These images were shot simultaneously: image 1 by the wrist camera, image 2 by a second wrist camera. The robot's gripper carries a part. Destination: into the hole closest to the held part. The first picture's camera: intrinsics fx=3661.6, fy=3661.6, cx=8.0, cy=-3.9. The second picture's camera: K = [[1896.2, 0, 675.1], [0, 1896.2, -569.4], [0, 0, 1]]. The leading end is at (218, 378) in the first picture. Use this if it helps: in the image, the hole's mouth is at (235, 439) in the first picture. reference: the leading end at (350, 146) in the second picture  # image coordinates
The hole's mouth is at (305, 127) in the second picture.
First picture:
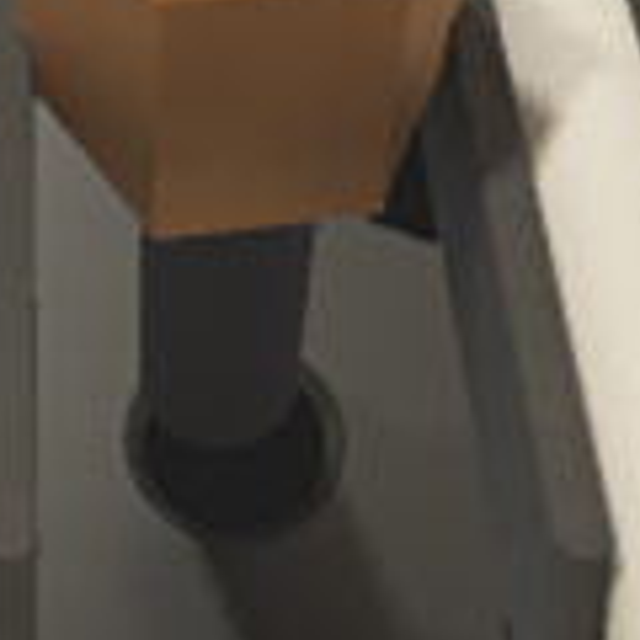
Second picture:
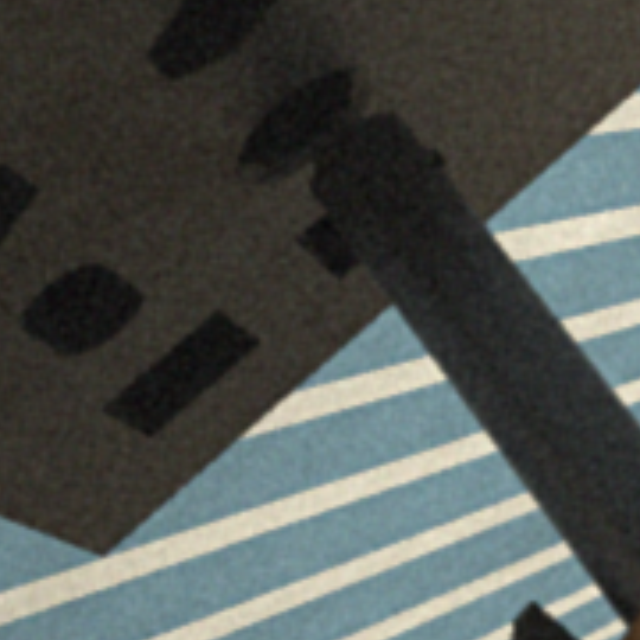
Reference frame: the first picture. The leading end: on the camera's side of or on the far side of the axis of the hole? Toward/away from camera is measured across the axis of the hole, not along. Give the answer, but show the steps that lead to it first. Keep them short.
The first picture: leading end at (218, 378), hole at (235, 439)
The second picture: leading end at (350, 146), hole at (305, 127)
Let g be the gap along the axis, d the offset away from the first picture's camera, and s the offset to the right in the first picture
s ≈ -1.3 mm
In the first picture it looks 2.8 mm out along the axis: 0.33 g + 0.94 d + 0.01 s = 2.8
In the second picture it looks 3.0 mm out along the axis: 0.9 g + 0.42 d + 0.11 s = 3.0
Solving: g = 2.5 mm, d = 2.1 mm
Answer: far side

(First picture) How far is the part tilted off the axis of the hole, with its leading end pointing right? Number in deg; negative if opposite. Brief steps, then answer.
Leading end at (218, 378)
30 mm back along its center line: (234, 128)
If it were straight, that would be at (255, 130)
The difference has a component of 20.7 px left
At about 23.98 px/mm, that's 20.7 / 23.98 = 0.9 mm
Its back end leans asin(0.9 / 30) = 2° that way, so its leading end points right
Answer: 2

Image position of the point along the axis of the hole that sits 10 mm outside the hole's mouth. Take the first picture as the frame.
(246, 368)

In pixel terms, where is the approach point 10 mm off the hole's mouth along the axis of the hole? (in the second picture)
(381, 237)

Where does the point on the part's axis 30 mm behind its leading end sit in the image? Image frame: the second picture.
(616, 499)

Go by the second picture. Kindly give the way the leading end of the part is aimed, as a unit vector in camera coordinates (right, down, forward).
[-0.65, -0.53, 0.55]

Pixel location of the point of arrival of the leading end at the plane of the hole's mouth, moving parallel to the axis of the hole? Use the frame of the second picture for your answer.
(331, 119)

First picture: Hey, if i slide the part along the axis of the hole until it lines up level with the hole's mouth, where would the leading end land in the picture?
(215, 396)

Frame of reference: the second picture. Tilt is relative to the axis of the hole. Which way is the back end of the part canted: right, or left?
It's canted right.

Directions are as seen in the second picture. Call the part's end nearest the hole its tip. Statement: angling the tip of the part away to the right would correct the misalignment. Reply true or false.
true
